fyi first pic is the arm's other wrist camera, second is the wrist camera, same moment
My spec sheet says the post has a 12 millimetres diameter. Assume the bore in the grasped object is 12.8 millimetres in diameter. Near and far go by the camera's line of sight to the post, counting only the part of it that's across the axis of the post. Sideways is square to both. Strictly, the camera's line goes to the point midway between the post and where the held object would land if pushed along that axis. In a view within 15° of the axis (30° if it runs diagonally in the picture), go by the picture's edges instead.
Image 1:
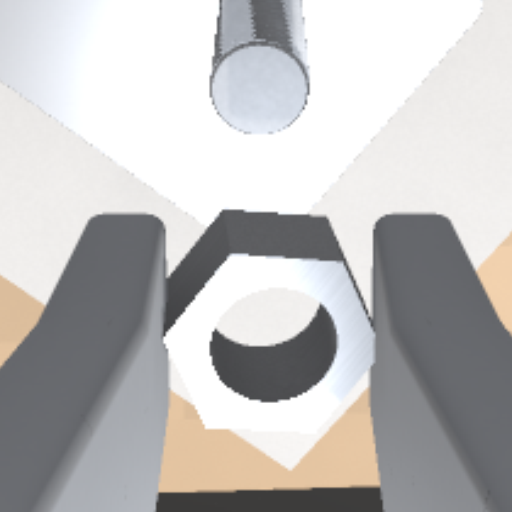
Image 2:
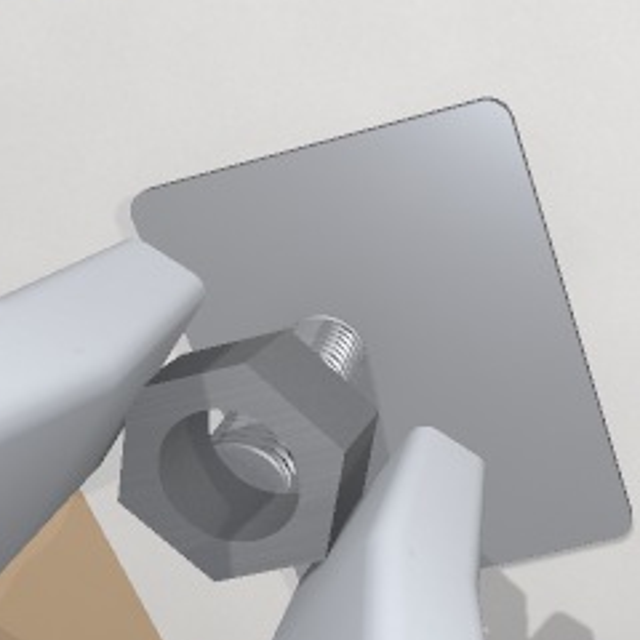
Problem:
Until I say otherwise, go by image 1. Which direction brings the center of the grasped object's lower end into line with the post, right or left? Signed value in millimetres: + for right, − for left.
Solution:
-0.7
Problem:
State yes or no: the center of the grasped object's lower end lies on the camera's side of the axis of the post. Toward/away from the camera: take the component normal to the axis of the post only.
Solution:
No
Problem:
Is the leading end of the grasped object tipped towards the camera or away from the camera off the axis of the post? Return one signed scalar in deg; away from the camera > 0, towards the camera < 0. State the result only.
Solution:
1
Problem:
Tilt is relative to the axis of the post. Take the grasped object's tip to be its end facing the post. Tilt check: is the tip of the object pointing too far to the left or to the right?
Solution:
left
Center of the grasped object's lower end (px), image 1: (262, 293)
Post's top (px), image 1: (259, 90)
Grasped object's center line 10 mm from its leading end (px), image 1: (273, 344)
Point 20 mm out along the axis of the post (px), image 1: (257, 164)
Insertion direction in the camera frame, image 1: [0.00, -0.27, 0.96]
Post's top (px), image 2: (237, 489)
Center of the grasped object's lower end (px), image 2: (273, 433)
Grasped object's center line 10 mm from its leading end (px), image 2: (230, 476)
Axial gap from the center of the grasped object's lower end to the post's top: 14.7 mm
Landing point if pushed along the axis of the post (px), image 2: (312, 374)
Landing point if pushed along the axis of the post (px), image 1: (263, 228)
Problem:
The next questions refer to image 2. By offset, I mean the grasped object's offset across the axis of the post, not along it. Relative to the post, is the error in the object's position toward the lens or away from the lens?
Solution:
Toward the lens
